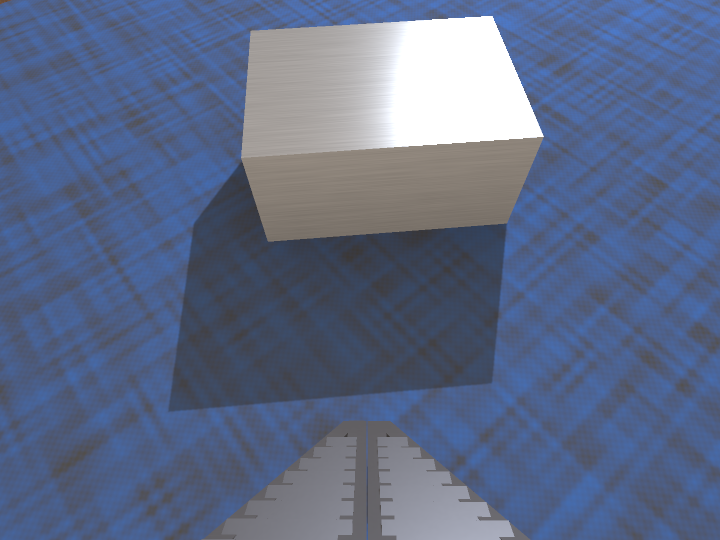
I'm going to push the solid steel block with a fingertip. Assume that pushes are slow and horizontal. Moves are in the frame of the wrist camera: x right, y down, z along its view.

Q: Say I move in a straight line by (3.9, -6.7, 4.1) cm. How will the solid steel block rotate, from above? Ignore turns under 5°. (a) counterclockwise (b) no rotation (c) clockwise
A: a
